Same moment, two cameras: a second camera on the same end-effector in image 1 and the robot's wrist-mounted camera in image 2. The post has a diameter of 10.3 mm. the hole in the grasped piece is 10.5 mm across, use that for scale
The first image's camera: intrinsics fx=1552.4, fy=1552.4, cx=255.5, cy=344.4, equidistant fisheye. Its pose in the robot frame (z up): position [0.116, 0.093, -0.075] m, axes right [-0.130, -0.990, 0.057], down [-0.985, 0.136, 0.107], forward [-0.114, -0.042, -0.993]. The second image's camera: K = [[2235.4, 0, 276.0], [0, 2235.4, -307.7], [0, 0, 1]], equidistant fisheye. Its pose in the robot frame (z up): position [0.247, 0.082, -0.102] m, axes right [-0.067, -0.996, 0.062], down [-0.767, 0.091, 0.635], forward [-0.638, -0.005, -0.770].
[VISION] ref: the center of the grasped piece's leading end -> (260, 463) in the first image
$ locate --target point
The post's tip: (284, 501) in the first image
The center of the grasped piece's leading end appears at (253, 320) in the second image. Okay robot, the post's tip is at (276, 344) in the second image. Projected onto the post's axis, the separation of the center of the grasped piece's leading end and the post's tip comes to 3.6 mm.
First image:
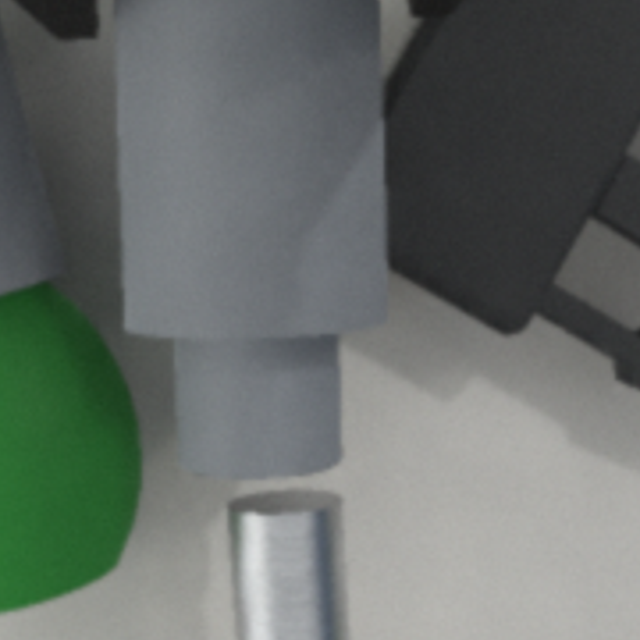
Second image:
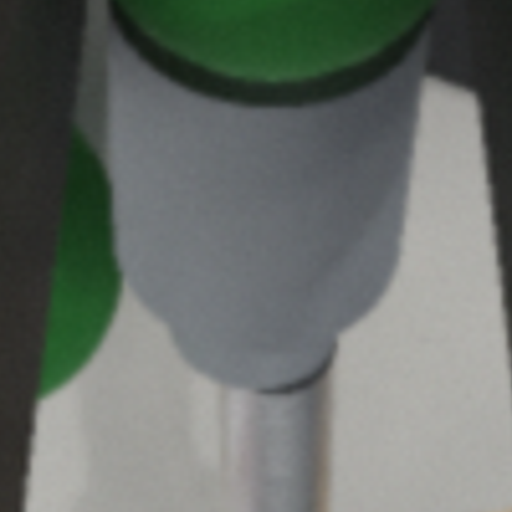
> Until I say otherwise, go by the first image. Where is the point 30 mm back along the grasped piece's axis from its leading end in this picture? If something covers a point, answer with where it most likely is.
(250, 121)
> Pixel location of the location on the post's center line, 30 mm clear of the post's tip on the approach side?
(262, 161)
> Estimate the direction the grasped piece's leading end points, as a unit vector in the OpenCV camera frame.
[0.03, 0.99, 0.12]
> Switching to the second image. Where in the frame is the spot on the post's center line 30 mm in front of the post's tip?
(275, 123)
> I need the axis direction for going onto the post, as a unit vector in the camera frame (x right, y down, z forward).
[0.00, 0.77, 0.64]
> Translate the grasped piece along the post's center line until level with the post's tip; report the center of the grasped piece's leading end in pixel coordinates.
(254, 343)
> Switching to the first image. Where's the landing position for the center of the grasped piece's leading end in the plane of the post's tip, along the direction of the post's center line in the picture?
(263, 502)
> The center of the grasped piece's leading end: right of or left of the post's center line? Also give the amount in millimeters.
Left, 2 mm
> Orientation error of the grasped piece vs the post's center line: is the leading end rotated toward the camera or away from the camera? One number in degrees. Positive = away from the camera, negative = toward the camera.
+1
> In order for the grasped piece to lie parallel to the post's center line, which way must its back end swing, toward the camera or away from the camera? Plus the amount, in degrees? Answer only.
Away, 1°
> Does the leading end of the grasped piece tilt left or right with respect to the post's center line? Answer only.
Left
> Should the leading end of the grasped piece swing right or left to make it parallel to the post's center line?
Right
